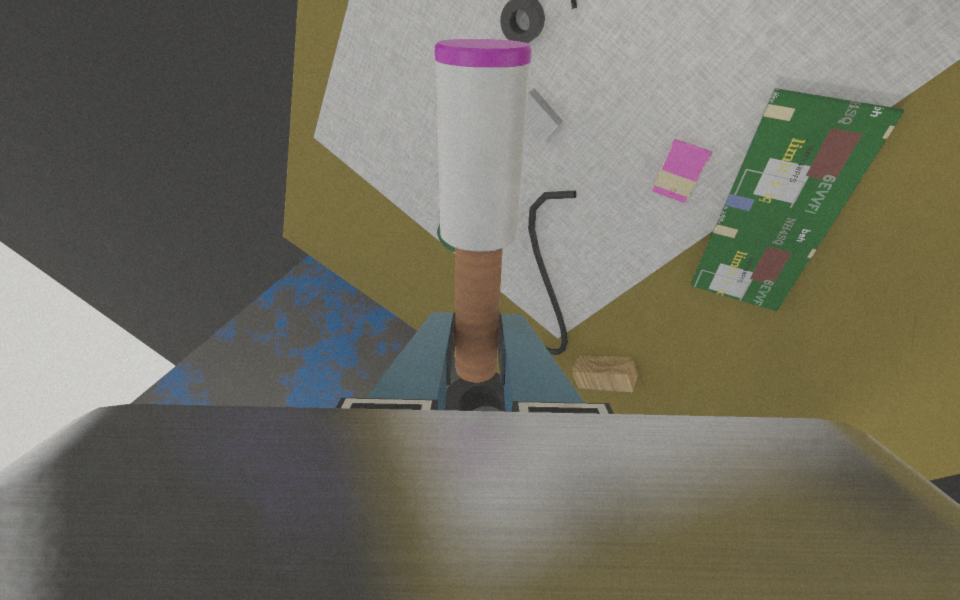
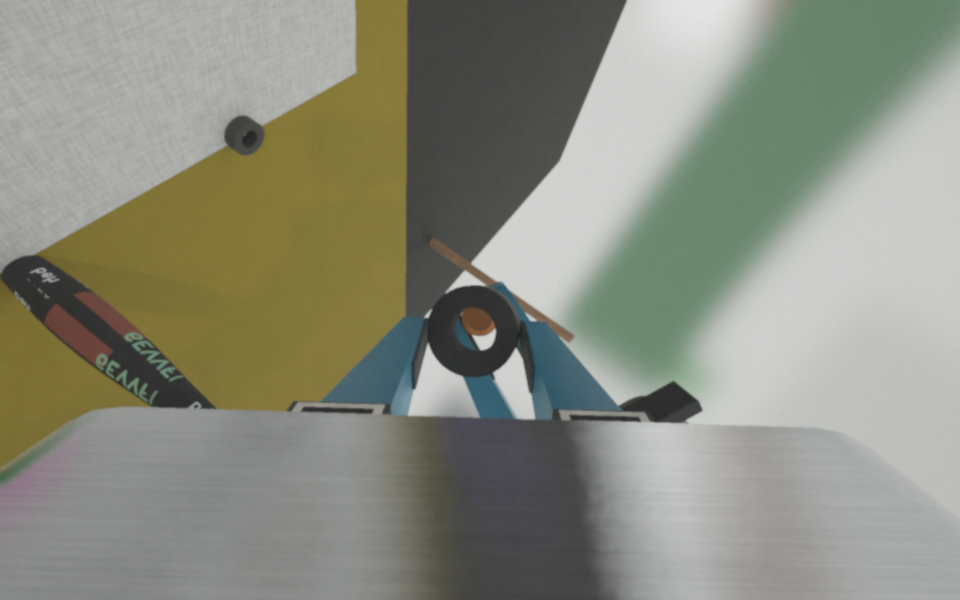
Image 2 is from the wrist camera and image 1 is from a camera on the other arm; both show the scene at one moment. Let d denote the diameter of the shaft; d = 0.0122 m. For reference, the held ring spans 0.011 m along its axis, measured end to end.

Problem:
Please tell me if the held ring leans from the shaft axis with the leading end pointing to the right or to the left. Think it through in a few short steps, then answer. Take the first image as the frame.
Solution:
Leading end at (480, 402)
10 mm back along its center line: (484, 422)
If it were straight, that would be at (480, 424)
The difference has a component of 4.5 px to the right
At about 3.06 px/mm, that's 4.5 / 3.06 = 1.5 mm
Its tail end leans asin(1.5 / 10) = 9° that way, so its leading end points to the left
Answer: Left
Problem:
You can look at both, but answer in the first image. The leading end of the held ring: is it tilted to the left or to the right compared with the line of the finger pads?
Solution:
Left
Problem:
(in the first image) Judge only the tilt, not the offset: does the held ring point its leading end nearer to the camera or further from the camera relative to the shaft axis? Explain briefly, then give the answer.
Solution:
Leading end at (480, 402)
10 mm back along its center line: (484, 422)
If it were straight, that would be at (480, 424)
The difference has a component of 1.9 px further from the camera
At about 2.35 px/mm, that's 1.9 / 2.35 = 0.8 mm
Its tail end leans asin(0.8 / 10) = 5° that way, so its leading end points nearer to the camera
Answer: Nearer
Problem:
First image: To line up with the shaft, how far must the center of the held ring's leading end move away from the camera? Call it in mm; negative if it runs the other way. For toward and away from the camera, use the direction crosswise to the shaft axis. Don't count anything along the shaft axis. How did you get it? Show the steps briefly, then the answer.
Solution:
Leading end at (480, 402), shaft at (475, 373)
Gap along the axis ≈ 10.8 mm
Pushed straight on, it lands at (481, 376)
Its miss has a component of 3.0 px nearer to the camera
Scale that way ≈ 2.25 px/mm
Offset = 3.0 / 2.25 = 1.3 mm
Answer: 1.3
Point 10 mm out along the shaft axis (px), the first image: (475, 396)
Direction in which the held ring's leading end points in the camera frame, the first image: [-0.13, -0.78, -0.61]
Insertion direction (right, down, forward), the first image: [0.02, -0.83, -0.55]
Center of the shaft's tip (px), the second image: (480, 318)
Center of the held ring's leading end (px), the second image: (477, 328)
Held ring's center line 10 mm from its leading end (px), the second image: (471, 331)
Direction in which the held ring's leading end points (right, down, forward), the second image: [0.16, -0.04, 0.99]
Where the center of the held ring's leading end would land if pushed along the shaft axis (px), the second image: (477, 325)
